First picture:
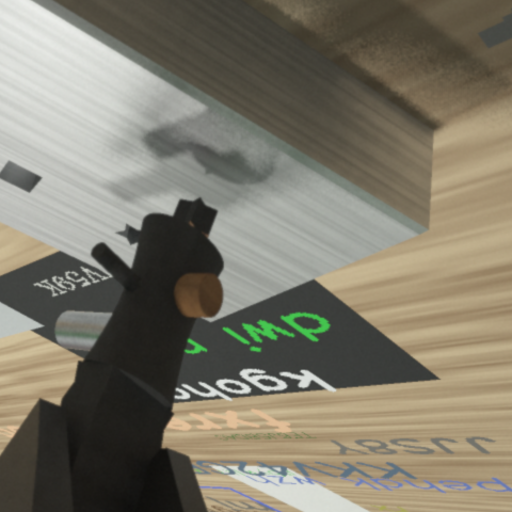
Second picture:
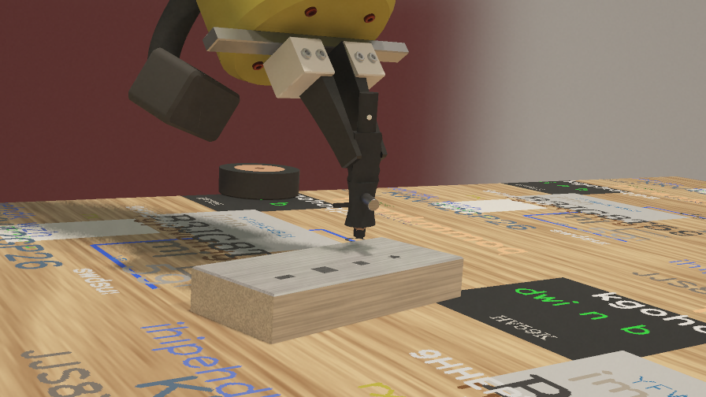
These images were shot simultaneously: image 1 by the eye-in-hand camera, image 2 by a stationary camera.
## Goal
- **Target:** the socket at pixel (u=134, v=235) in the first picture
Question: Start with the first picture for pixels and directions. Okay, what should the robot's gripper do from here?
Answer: Swing the held piece's rear end 7 degrees right and 3 degrees closer to the camera, pivoting on its tip. Turn it 25 degrees counterclockwise, as seen from its rear end. Shift the held piece 7.5 mm left and 18.1 mm farther from the camera. Then slide it straight in.
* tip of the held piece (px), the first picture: [198, 207]
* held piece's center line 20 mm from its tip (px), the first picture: [142, 350]
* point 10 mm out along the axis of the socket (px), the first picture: [119, 292]
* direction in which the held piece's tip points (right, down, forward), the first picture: [0.37, -0.86, 0.35]
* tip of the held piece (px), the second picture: [359, 237]
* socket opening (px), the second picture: [394, 256]
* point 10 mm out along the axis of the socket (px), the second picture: [396, 232]
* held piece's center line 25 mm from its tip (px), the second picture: [363, 179]
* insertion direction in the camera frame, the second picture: [-0.06, 0.99, 0.16]
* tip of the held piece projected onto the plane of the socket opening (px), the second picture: [358, 248]
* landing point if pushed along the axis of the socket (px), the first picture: [205, 177]
